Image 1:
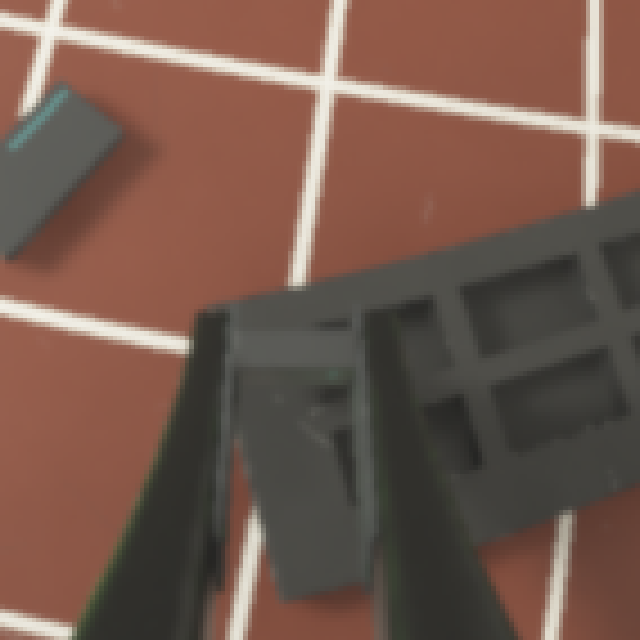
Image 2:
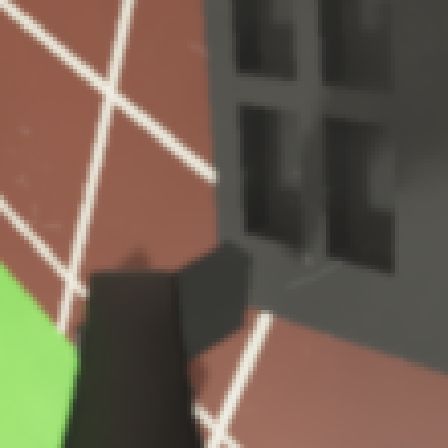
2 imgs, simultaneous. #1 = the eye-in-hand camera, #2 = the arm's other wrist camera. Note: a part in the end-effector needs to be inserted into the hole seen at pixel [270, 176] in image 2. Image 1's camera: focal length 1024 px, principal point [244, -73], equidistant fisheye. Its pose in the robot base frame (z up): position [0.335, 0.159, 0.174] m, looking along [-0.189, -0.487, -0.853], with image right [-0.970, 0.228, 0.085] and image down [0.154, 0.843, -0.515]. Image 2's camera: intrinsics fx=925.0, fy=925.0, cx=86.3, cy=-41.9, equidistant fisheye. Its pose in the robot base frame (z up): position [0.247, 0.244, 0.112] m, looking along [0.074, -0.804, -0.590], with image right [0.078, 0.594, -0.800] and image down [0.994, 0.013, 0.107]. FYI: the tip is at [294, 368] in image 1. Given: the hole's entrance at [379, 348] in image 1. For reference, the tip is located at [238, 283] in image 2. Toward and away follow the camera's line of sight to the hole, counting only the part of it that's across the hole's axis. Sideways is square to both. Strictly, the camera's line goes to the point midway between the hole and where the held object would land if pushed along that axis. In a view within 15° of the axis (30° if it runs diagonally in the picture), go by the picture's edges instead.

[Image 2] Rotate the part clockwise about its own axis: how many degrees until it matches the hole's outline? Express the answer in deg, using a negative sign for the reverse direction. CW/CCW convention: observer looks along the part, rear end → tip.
-15
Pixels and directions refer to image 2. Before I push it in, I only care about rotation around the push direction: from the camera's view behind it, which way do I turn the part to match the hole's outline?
Counterclockwise
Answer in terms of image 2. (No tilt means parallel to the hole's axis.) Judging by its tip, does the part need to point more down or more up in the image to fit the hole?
down
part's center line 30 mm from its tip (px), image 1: [295, 349]
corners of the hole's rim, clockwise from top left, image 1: [301, 328], [432, 294], [455, 367], [322, 404]
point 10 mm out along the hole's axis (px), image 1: [392, 340]
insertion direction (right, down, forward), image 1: [-0.08, 0.52, 0.85]
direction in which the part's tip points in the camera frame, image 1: [0.04, 0.49, 0.87]
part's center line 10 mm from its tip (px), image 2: [193, 311]
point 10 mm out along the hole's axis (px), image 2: [226, 193]
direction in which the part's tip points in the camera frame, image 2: [0.78, -0.23, 0.58]
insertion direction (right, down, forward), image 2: [0.80, -0.11, 0.59]
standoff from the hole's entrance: 8.6 mm
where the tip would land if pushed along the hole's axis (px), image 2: [275, 265]
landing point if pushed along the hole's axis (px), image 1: [287, 374]
